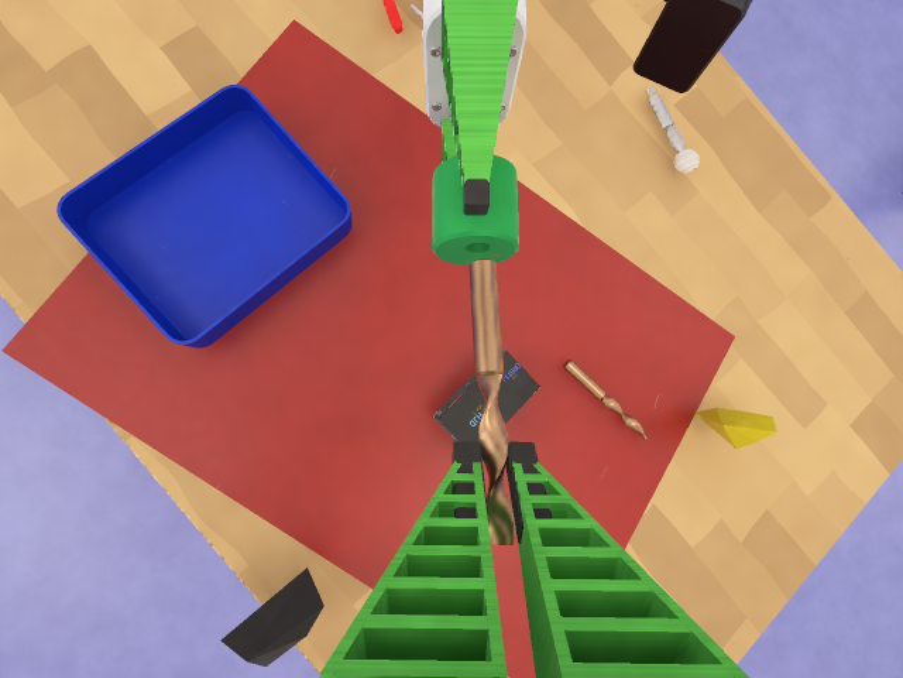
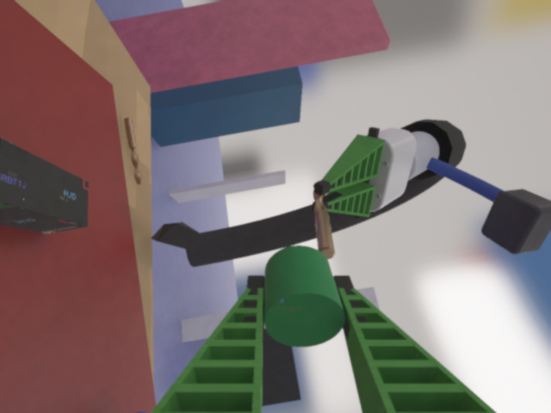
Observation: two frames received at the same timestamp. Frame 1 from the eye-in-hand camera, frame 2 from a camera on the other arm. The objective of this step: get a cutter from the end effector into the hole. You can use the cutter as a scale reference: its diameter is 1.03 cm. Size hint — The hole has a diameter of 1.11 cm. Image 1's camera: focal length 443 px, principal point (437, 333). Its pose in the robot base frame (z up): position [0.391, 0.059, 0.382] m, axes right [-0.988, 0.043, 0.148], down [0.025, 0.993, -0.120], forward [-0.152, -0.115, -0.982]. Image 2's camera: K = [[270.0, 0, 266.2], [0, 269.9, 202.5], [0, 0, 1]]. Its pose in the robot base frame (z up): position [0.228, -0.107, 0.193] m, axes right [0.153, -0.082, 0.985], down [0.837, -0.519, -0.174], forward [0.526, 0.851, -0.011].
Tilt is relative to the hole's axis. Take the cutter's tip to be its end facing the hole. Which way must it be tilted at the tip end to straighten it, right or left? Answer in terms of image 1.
right
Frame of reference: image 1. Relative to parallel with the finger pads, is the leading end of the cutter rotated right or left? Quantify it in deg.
left, 2°
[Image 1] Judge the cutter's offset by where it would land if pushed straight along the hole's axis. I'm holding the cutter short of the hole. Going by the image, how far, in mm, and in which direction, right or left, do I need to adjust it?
1.6 mm, left
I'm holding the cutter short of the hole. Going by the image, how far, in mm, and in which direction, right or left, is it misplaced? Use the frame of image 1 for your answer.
1.6 mm, right
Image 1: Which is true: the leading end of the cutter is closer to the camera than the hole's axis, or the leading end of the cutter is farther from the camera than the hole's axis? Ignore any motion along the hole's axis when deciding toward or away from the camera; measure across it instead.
closer
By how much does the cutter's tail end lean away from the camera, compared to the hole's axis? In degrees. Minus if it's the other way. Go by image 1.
-6
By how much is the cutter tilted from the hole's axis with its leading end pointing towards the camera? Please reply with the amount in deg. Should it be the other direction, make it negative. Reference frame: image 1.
-6
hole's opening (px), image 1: (478, 247)
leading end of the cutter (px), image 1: (482, 263)
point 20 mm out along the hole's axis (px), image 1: (478, 293)
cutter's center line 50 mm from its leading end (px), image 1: (490, 393)
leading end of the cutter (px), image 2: (326, 254)
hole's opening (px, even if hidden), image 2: (305, 268)
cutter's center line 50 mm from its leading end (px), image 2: (321, 211)
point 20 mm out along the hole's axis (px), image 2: (301, 247)
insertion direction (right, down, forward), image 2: [0.00, 0.48, -0.88]
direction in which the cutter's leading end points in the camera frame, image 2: [-0.10, 0.51, -0.86]
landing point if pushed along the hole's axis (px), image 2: (330, 268)
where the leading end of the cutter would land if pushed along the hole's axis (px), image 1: (482, 233)
